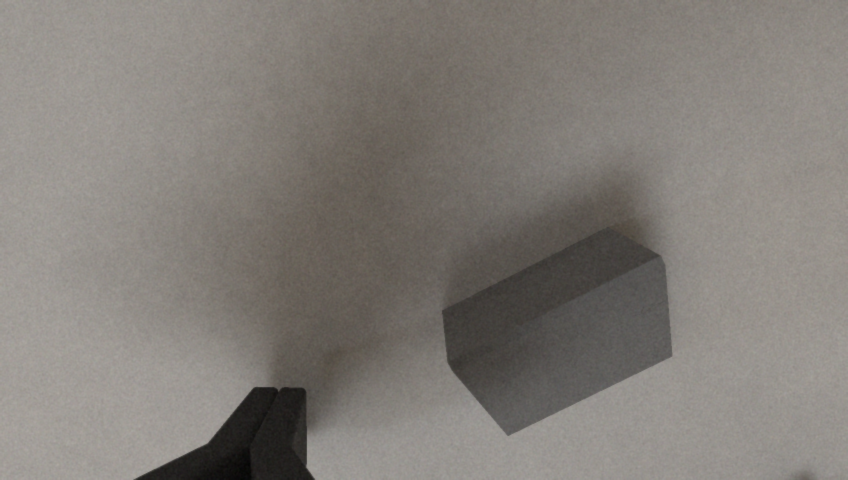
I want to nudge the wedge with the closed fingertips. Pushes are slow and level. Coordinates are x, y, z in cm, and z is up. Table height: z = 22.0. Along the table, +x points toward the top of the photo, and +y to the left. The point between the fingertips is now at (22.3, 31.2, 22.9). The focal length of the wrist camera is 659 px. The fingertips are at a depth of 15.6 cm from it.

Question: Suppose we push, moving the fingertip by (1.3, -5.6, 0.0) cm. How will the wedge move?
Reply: It slides, and turns counterclockwise by about 10° (seen from above).
